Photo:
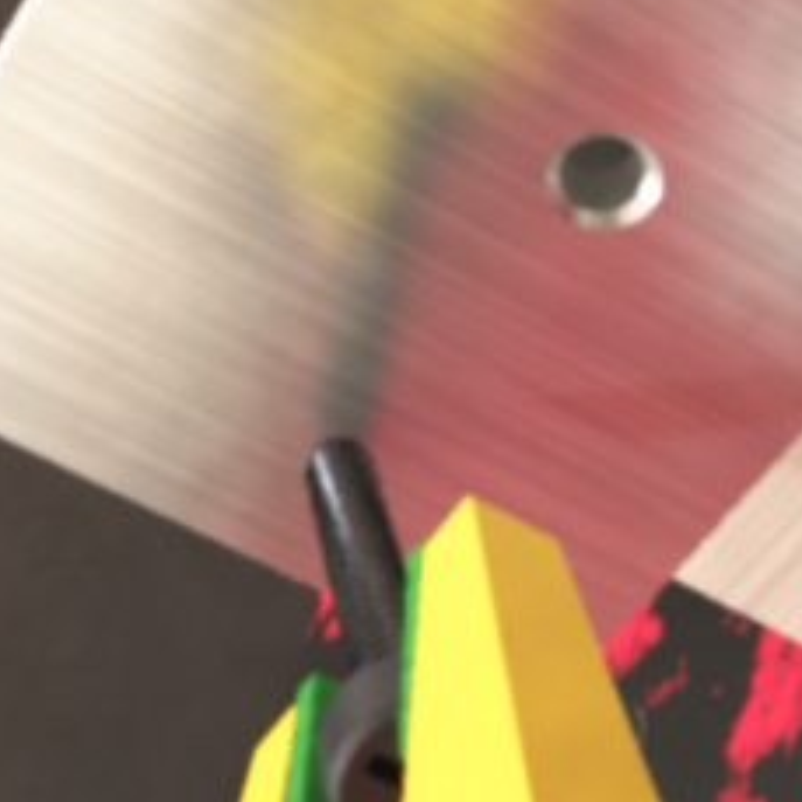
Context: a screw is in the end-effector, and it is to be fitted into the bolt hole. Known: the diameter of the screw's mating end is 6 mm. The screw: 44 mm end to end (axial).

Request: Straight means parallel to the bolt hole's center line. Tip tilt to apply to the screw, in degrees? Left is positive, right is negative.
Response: -11.0°
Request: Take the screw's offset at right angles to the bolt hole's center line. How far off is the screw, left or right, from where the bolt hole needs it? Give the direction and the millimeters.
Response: 22 mm left
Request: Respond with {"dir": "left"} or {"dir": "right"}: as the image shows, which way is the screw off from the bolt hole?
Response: {"dir": "left"}
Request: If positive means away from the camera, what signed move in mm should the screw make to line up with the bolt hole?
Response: -26 mm
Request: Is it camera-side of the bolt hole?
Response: No.
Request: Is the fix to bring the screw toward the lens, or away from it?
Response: Toward the lens, 26 mm.
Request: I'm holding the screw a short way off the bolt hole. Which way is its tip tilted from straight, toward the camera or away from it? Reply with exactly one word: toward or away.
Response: away
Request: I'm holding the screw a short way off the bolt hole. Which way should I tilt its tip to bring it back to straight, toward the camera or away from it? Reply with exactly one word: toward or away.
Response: toward
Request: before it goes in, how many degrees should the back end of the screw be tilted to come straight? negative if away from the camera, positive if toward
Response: -14.8°
